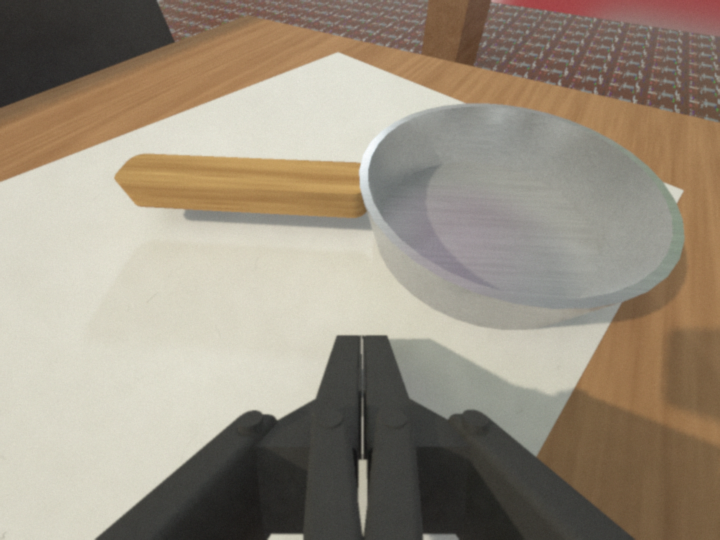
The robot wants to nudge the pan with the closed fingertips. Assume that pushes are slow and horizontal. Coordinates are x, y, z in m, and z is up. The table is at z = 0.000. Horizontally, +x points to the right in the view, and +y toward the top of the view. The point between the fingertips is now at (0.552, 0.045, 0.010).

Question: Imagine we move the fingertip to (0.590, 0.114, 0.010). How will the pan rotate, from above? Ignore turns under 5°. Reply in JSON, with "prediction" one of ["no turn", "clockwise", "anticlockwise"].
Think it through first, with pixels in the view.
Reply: The push goes from (362, 361) to (439, 217).
In the view, it goes mostly up.
The center of mass is at (467, 212).
The push's line passes left of the center of mass.
Pushing up, left of the center of mass, turns it clockwise.
Answer: {"prediction": "clockwise"}
